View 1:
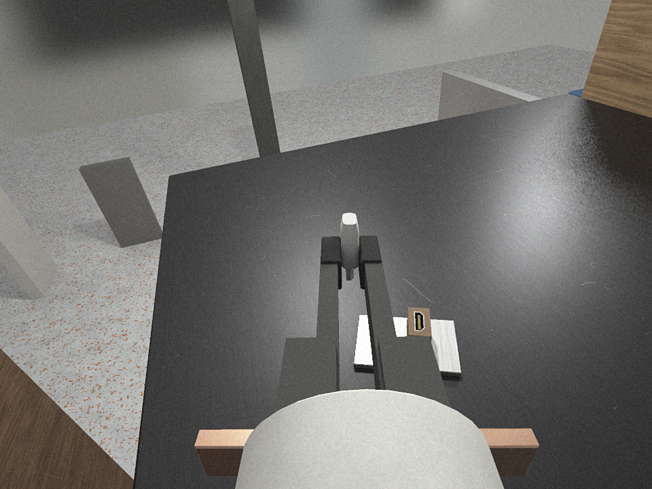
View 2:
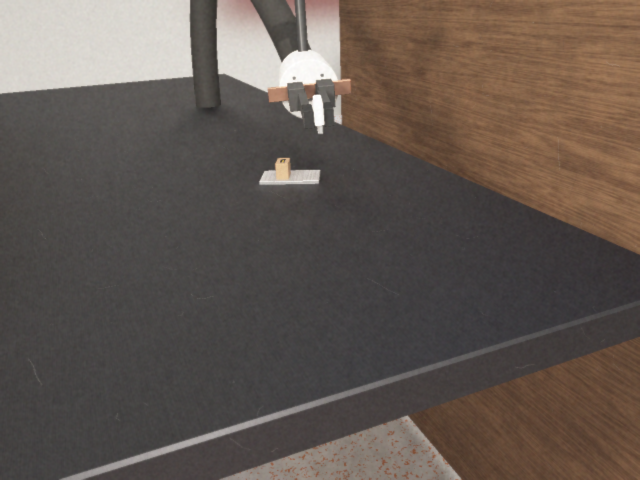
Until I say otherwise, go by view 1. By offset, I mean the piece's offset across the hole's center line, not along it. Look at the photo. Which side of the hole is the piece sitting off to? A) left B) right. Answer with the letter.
A

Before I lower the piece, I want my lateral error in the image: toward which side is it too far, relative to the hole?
The left.

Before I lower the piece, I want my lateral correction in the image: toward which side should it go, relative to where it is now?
The right.

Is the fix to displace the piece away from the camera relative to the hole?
No

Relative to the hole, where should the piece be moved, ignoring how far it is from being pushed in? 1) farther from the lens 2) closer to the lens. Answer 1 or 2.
2

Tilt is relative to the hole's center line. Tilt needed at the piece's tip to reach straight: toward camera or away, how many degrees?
Away, 6°

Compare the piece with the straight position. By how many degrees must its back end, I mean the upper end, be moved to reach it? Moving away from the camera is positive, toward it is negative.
-6°

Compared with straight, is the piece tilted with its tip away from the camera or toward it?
It's tilted with its tip toward the camera.

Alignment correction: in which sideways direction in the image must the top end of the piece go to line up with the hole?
Left

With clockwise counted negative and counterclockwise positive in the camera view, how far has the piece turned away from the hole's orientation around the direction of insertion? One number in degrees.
+9°

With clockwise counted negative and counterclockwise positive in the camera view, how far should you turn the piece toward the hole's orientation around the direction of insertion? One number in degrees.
-9°
